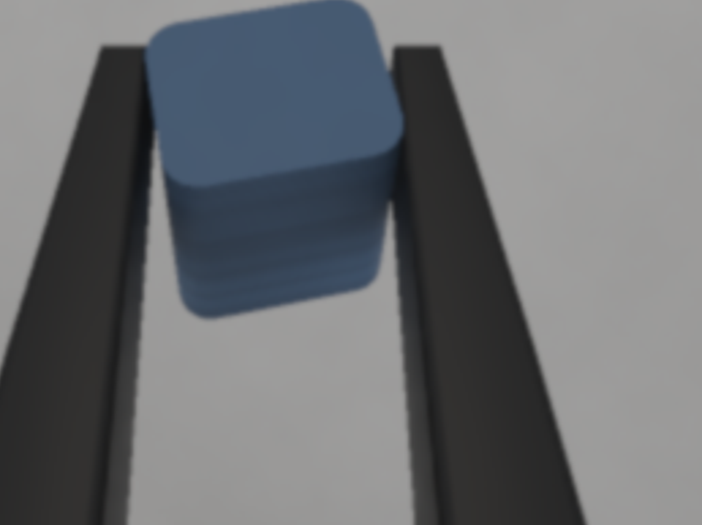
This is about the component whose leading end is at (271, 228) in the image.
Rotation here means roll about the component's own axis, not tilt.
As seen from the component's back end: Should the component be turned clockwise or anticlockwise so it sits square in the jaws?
Clockwise

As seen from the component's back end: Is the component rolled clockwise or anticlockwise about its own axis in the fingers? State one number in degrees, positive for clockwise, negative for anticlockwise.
-11

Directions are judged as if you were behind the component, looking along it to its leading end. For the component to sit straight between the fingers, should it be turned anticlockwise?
No
